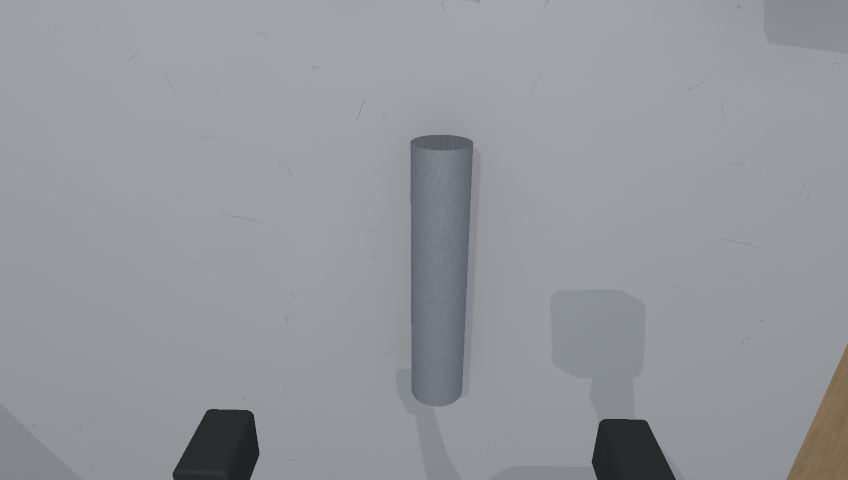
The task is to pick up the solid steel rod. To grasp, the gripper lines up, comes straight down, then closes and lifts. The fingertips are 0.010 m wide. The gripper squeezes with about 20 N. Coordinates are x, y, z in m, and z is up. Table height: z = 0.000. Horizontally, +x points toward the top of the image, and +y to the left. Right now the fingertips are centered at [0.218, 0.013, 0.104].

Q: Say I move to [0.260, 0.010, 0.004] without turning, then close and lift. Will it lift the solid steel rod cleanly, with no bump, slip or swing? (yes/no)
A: yes

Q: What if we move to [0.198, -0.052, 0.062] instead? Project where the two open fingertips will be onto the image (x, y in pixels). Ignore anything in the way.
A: [527, 381] and [768, 387]

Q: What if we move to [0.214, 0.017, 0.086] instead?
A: [268, 391] and [559, 398]
